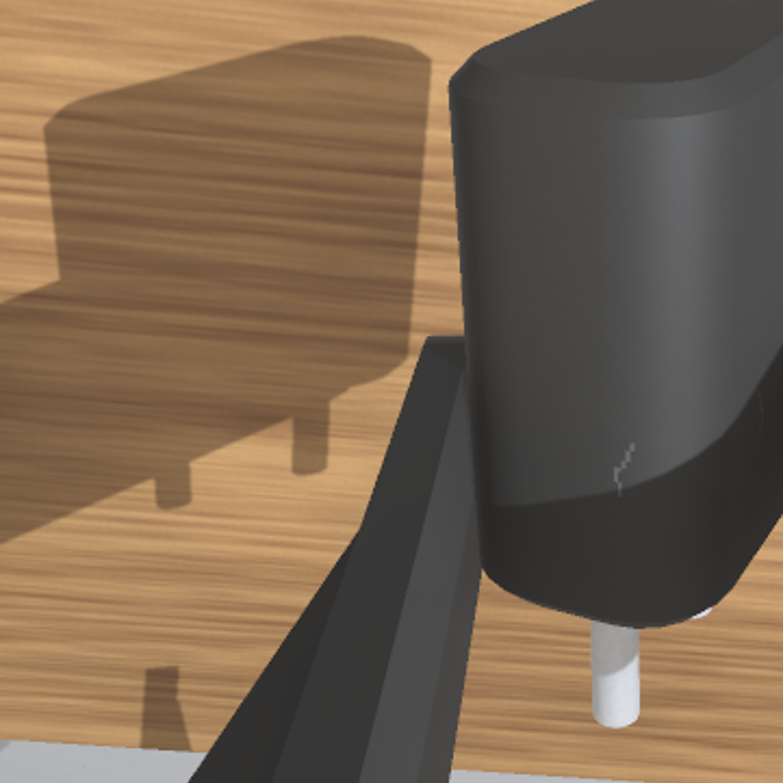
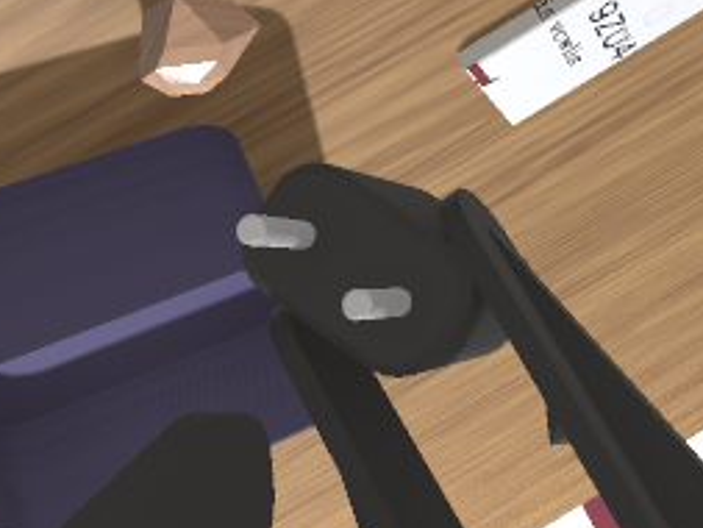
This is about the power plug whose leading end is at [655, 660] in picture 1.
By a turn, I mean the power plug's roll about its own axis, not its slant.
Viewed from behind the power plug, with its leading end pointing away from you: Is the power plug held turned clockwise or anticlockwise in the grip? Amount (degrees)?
24.1° clockwise

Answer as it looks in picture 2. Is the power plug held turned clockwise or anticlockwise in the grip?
Anticlockwise

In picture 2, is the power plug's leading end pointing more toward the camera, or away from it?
Toward

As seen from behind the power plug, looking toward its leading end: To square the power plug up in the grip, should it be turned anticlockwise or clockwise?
Anticlockwise

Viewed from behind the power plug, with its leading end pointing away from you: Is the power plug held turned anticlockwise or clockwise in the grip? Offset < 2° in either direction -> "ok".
Clockwise
